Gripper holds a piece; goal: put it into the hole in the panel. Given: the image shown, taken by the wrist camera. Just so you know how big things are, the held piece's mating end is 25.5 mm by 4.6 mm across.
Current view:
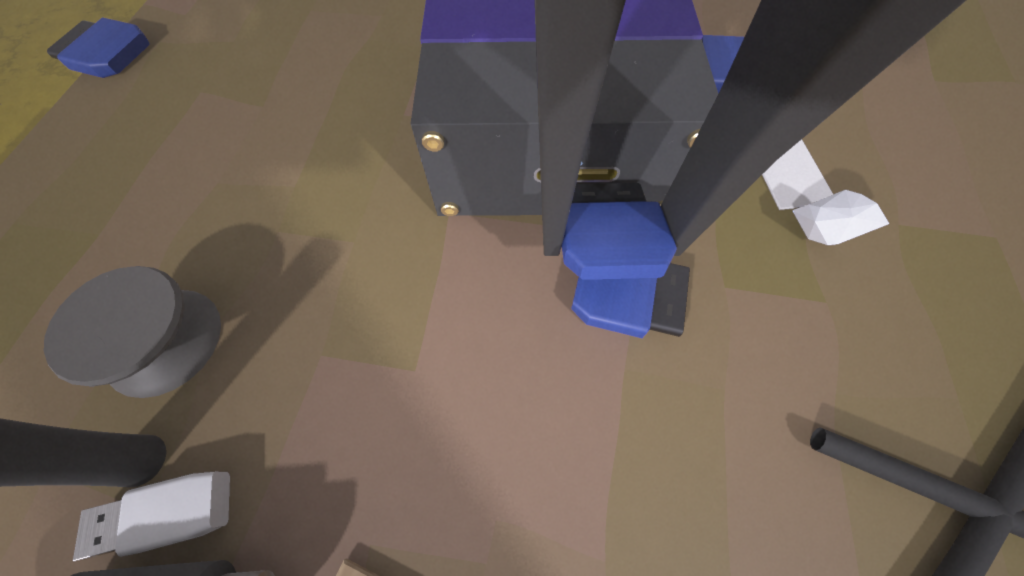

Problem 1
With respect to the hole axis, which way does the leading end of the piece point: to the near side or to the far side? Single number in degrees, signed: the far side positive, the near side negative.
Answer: 11

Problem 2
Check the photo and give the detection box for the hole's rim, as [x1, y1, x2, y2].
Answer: [536, 168, 616, 180]

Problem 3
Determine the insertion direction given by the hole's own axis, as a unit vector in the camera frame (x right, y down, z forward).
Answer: [0.00, -0.91, 0.42]

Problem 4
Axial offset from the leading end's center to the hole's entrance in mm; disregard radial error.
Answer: 3.7 mm

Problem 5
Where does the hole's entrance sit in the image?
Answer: [576, 174]

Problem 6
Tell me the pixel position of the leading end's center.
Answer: [602, 188]

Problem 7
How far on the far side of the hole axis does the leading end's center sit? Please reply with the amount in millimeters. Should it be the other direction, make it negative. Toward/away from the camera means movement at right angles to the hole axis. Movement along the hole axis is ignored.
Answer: 4.4

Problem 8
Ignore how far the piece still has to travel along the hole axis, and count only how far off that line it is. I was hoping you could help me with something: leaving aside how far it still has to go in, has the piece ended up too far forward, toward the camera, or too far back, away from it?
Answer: back

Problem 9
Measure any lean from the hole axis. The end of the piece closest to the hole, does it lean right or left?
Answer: It leans left.

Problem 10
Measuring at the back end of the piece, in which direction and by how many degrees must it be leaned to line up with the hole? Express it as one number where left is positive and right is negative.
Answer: +5°

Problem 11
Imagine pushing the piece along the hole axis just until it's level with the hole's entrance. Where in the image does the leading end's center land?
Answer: [601, 179]

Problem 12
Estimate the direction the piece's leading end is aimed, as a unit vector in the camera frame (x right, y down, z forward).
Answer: [-0.03, -0.80, 0.60]

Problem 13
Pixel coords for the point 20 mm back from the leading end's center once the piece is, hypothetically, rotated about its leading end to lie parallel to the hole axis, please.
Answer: [608, 240]

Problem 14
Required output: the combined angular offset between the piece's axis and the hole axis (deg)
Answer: 12°
